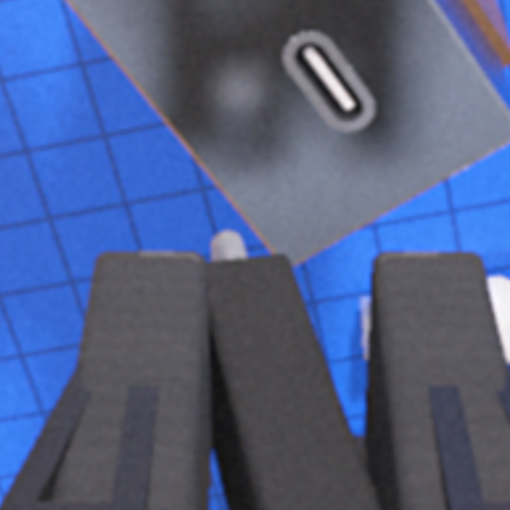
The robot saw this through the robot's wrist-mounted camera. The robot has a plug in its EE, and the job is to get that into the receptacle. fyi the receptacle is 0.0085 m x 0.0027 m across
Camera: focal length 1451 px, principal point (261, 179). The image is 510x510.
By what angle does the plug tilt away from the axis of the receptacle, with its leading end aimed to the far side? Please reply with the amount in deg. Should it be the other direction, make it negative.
-2

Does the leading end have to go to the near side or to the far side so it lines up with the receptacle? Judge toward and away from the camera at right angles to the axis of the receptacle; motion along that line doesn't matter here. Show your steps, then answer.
Leading end at (226, 271), receptacle at (329, 82)
Gap along the axis ≈ 11.3 mm
Pushed straight in, it lands at (228, 200)
Its miss has a component of 115.9 px to the far side
Scale that way ≈ 10.17 px/mm
Offset = 115.9 / 10.17 = 11.4 mm
Answer: Near side

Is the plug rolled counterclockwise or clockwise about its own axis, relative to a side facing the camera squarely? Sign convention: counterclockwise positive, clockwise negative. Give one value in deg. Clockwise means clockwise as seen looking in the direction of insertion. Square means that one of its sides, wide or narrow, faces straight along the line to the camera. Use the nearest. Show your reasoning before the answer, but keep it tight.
Across its leading end, its midline runs from (211, 273) to (241, 270)
Square to the camera, that would run from (211, 276) to (240, 267)
So it's rolled about 13° clockwise
Answer: -13

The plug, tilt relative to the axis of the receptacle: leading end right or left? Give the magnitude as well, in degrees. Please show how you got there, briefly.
Leading end at (226, 271)
20 mm back along its center line: (274, 435)
If it were straight, that would be at (219, 432)
The difference has a component of 54.5 px right
At about 14.32 px/mm, that's 54.5 / 14.32 = 3.8 mm
Its back end leans asin(3.8 / 20) = 11° that way, so its leading end points left
Answer: Left, 11 degrees

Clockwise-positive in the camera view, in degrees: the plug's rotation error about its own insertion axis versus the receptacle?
35°

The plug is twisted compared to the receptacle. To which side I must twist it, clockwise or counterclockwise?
Counterclockwise

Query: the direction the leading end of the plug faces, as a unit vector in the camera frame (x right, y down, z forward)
[-0.19, -0.52, 0.83]

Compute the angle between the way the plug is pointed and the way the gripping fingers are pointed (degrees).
11 degrees
